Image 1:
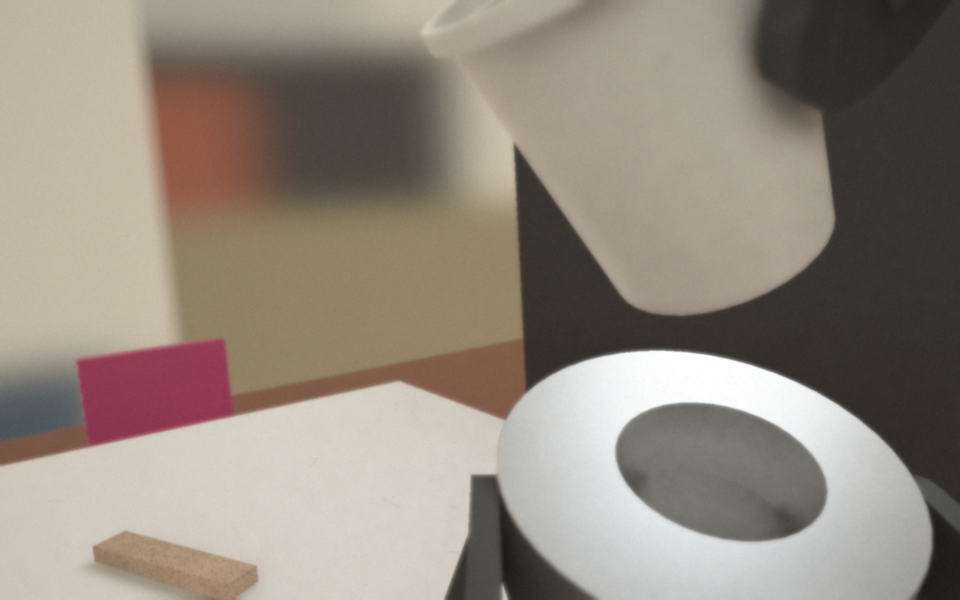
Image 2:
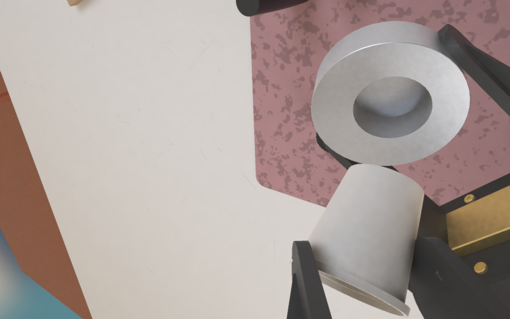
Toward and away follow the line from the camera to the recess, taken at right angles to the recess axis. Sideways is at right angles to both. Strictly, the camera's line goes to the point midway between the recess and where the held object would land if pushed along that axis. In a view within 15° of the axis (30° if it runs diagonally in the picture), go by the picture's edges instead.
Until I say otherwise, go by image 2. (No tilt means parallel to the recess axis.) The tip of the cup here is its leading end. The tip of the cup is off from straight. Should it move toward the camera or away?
away

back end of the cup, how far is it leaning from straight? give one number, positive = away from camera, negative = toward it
+20°

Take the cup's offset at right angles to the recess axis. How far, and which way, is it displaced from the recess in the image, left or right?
3.3 mm left

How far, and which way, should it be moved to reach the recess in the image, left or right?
3.3 mm right

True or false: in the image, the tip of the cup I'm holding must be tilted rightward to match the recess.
False

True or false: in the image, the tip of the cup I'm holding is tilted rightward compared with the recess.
True

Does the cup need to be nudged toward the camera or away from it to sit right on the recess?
Toward it

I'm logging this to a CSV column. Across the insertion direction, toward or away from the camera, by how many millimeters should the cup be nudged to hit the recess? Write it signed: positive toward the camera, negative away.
4.4
